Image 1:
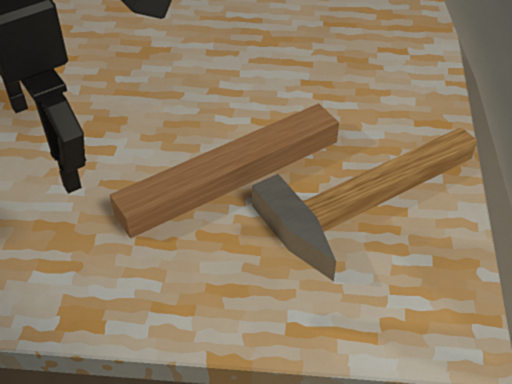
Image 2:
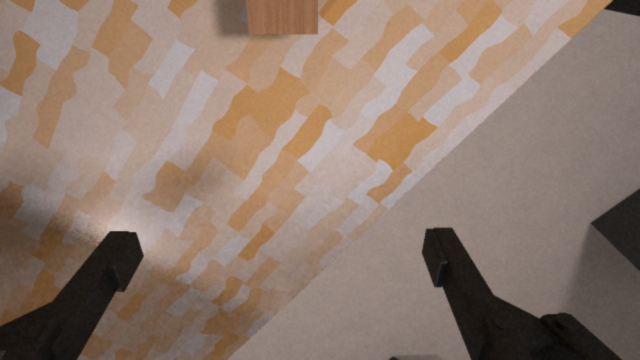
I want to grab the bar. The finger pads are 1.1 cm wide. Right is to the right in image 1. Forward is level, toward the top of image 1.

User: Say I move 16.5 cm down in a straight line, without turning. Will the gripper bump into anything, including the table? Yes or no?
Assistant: Yes
